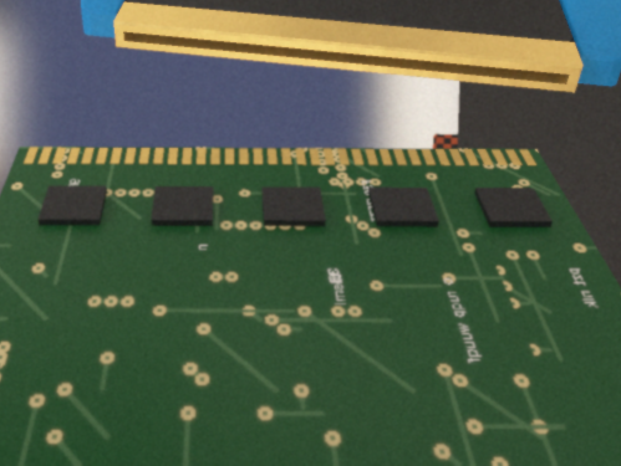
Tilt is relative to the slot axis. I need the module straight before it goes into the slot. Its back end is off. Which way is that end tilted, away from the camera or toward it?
Toward the camera.
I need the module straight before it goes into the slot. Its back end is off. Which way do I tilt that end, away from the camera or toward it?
Away from the camera.
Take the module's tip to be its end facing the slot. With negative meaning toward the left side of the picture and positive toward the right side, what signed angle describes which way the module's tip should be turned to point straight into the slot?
+10°
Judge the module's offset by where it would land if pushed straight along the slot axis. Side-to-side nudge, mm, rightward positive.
7 mm
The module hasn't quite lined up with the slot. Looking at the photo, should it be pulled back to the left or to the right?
It should be pulled back to the right.
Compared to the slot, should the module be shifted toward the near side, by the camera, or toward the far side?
Toward the near side, 1 mm.
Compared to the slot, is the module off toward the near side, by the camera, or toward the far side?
Toward the far side, 1 mm.
